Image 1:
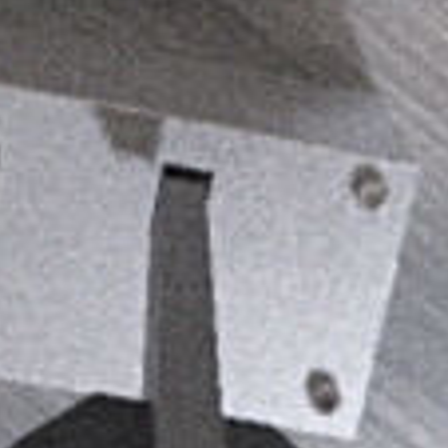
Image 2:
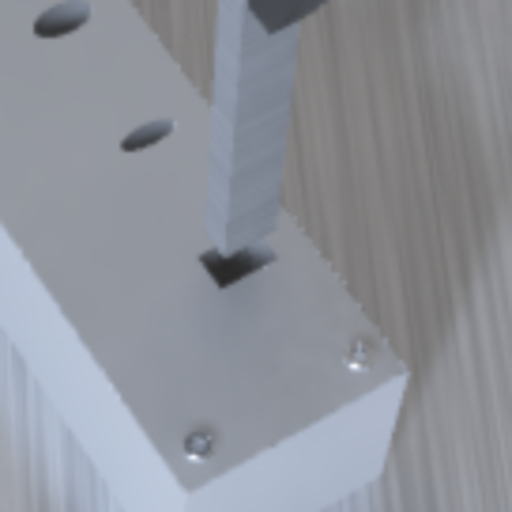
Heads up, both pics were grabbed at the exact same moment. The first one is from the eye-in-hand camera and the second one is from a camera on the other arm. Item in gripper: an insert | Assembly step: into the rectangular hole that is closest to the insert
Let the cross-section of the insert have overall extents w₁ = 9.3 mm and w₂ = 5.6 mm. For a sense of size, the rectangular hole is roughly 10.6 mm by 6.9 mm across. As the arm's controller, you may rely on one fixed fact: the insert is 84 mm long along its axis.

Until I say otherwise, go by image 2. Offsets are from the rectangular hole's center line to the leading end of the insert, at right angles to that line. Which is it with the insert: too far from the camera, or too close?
Too far from the camera, 0.8 mm.
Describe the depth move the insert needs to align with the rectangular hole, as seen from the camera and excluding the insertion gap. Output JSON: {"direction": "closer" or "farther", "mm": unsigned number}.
{"direction": "closer", "mm": 0.8}
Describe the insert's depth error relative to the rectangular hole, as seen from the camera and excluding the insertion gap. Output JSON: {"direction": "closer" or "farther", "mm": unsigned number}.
{"direction": "farther", "mm": 0.8}
